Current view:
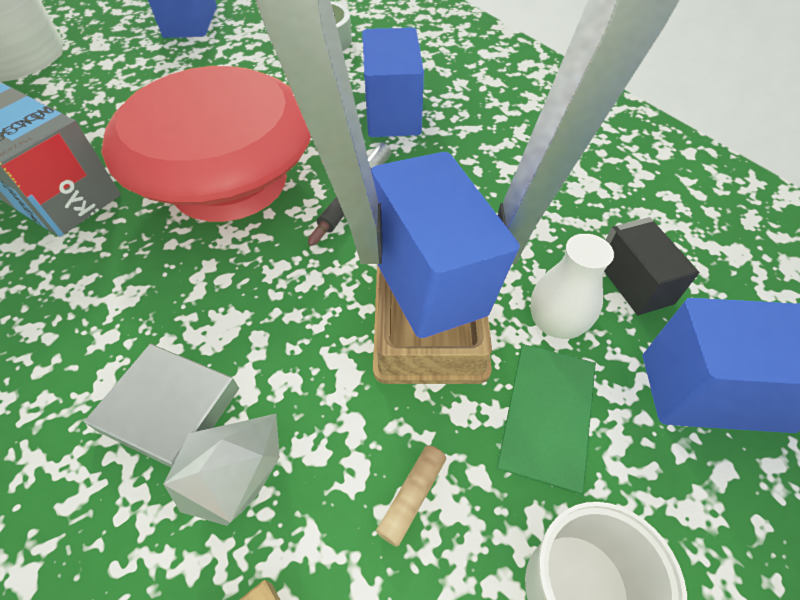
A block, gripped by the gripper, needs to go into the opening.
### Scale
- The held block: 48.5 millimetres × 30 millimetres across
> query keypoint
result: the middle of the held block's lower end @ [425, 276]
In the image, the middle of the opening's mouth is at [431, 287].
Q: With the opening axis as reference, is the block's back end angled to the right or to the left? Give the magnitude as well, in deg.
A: 6° right

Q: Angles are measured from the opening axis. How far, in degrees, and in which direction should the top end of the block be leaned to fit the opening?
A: 6° to the left

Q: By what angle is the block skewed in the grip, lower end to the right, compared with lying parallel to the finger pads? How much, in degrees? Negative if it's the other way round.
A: -6

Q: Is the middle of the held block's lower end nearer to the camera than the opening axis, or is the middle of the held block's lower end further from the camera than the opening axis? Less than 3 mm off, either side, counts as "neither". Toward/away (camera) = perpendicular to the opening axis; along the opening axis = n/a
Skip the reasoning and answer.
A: neither

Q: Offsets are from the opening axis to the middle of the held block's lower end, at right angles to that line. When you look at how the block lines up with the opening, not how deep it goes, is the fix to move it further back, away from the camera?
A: No

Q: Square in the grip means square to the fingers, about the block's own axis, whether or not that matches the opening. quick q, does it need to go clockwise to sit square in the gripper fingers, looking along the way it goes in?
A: yes

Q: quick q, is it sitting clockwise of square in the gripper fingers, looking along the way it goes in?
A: no

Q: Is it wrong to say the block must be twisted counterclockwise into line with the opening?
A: Yes

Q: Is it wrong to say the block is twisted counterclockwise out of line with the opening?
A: No
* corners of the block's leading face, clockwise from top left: [364, 240], [432, 223], [492, 314], [418, 340]
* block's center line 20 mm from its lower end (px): [434, 239]
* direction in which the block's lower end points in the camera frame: [-0.11, 0.58, 0.81]
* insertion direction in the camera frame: [0.00, 0.58, 0.81]
